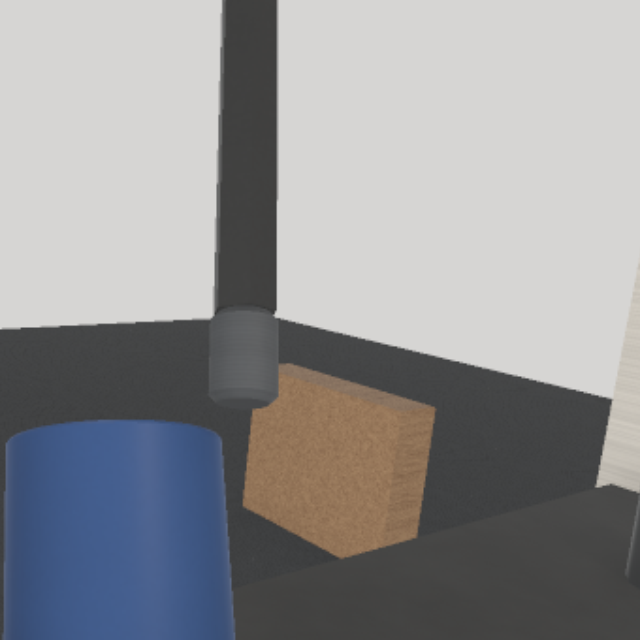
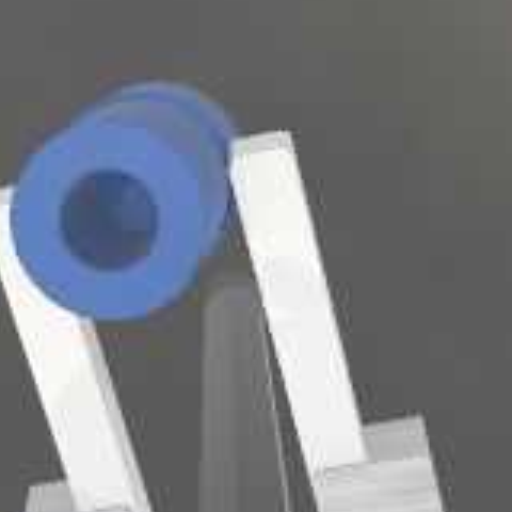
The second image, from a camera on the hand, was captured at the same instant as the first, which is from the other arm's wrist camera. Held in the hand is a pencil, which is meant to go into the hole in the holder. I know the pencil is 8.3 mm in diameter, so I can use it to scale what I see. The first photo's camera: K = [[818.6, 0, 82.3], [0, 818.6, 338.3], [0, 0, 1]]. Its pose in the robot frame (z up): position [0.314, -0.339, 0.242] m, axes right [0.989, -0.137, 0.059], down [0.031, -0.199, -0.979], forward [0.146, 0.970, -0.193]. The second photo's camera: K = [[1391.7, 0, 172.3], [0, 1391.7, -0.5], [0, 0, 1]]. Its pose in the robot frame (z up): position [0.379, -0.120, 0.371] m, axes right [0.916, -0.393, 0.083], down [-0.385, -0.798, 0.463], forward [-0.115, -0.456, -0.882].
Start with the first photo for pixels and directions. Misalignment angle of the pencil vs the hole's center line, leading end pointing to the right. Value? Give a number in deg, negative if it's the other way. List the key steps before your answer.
Leading end at (242, 403)
50 mm back along its center line: (248, 48)
If it were straight, that would be at (215, 54)
The difference has a component of 32.9 px to the right
At about 7.33 px/mm, that's 32.9 / 7.33 = 4.5 mm
Its tail end leans asin(4.5 / 50) = 5° that way, so its leading end points to the left
Answer: -5

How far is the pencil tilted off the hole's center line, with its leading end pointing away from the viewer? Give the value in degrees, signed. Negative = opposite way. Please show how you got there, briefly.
Leading end at (242, 403)
50 mm back along its center line: (248, 48)
If it were straight, that would be at (215, 54)
The difference has a component of 3.8 px toward the viewer
At about 4.61 px/mm, that's 3.8 / 4.61 = 0.8 mm
Its tail end leans asin(0.8 / 50) = 1° that way, so its leading end points away from the viewer
Answer: 1

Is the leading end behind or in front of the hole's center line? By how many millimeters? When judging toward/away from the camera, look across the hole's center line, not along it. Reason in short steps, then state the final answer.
The first photo: leading end at (242, 403), hole at (113, 441)
The second photo: leading end at (233, 299), hole at (108, 220)
Let g be the gap along the axis, d the offset away from the first photo's camera, and s the offset to the right in the first photo
s ≈ 16.8 mm
In the first photo it looks 4.2 mm out along the axis: 0.98 g - 0.19 d + 0.01 s = 4.2
In the second photo it looks 20.5 mm across the axis (right is positive): -0.79 d + 0.62 s = 20.5
Solving: g = 1.6 mm, d = -12.8 mm
Answer: in front, 12.8 mm
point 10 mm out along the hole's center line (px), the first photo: (111, 371)
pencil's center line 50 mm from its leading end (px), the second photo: (239, 407)
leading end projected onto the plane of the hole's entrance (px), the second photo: (234, 296)
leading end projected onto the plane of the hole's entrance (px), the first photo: (243, 416)
